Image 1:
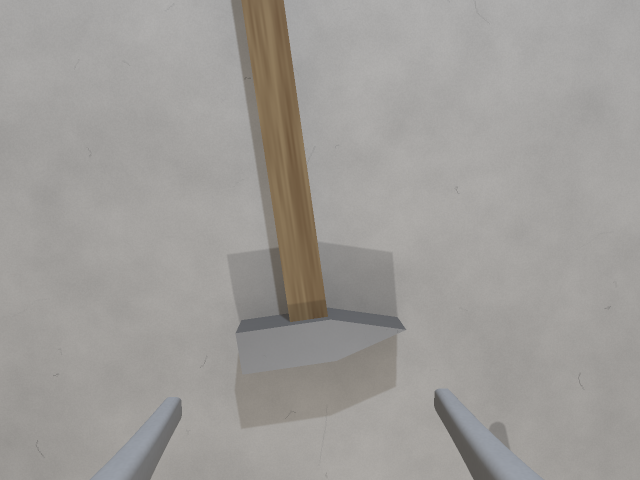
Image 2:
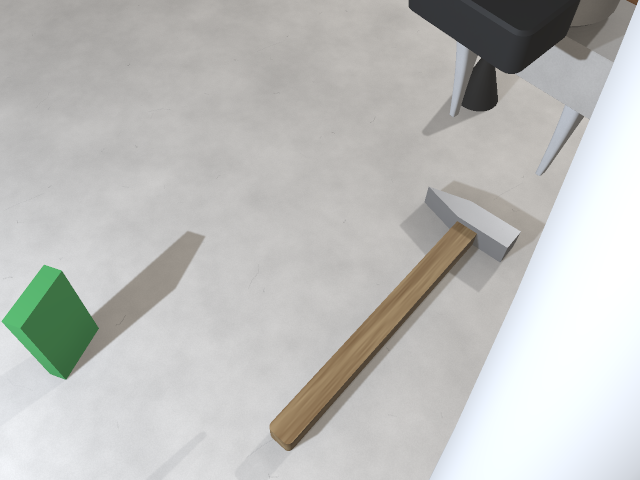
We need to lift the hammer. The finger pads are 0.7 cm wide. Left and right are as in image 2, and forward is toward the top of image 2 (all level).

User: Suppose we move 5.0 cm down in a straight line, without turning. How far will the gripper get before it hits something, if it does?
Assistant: All the way
